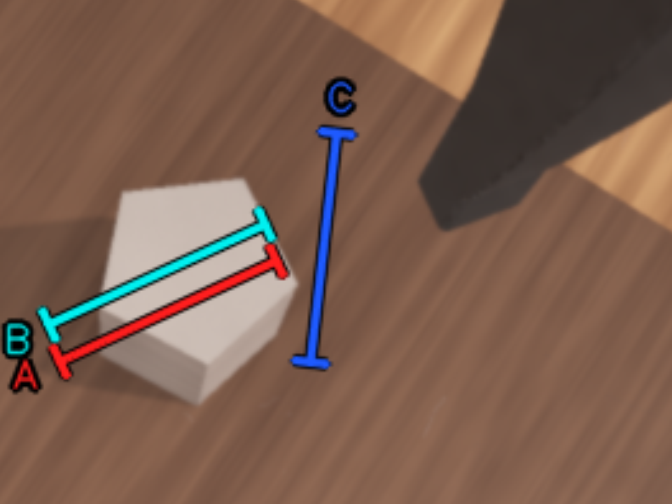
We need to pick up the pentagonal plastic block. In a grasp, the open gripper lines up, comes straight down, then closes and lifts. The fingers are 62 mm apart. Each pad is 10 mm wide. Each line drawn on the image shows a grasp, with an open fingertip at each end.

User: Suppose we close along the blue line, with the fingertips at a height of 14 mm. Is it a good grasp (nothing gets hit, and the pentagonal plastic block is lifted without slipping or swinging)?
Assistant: No.
